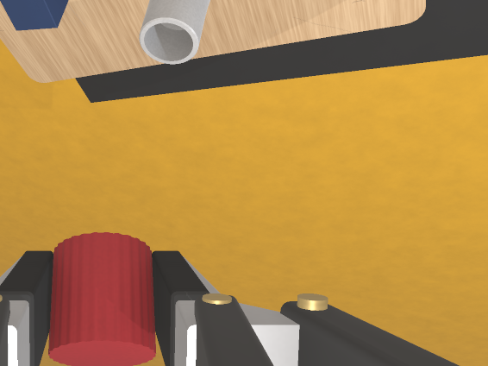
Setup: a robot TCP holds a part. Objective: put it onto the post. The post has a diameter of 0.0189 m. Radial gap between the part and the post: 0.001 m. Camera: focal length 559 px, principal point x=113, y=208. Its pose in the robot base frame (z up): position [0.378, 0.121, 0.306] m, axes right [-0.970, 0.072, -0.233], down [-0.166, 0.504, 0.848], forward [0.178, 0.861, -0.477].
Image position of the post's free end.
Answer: x=168, y=42
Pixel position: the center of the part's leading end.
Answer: x=102, y=254
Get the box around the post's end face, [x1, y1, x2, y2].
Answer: [138, 18, 198, 65]
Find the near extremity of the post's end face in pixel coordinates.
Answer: x=174, y=19
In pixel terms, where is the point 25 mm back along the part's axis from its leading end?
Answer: x=102, y=355
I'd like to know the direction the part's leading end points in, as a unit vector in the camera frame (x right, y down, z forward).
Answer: [-0.01, -0.87, 0.49]
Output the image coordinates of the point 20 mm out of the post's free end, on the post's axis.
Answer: x=155, y=90
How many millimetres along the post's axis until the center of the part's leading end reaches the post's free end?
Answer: 75 mm
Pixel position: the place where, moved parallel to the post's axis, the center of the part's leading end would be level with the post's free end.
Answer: x=160, y=41
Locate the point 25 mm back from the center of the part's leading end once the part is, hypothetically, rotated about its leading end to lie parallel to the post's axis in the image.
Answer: x=75, y=352
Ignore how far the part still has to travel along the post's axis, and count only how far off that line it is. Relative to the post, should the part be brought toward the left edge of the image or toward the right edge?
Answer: It should be brought toward the right edge.
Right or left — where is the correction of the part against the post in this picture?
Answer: Right
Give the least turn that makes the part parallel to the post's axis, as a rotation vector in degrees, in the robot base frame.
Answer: [1, 14, 0]
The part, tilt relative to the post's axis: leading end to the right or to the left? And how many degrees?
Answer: left, 14°
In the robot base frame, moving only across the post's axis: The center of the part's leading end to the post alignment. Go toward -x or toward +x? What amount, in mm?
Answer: -x, 2 mm
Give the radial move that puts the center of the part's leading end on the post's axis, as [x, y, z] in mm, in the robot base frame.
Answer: [-2.4, 0.1, 0.0]
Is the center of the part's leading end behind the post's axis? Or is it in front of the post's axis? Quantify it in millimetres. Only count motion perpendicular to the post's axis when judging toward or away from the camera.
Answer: 0 mm
